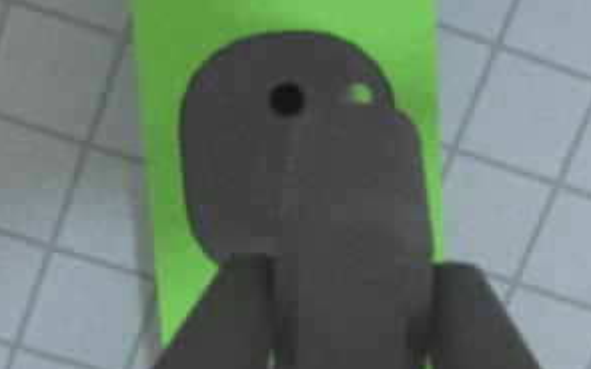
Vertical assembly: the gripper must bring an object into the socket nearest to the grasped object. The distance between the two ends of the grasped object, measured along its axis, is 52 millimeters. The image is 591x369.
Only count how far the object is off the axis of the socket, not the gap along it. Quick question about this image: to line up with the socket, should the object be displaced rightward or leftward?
It should be displaced leftward.

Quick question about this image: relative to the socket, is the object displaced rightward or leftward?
It's displaced rightward.

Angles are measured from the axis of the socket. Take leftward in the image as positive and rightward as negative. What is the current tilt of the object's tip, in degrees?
-5°

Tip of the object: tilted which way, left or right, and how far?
5° to the right

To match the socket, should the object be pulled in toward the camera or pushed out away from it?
Pushed out

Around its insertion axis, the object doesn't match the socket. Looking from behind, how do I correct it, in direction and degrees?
Counter-clockwise by 5°
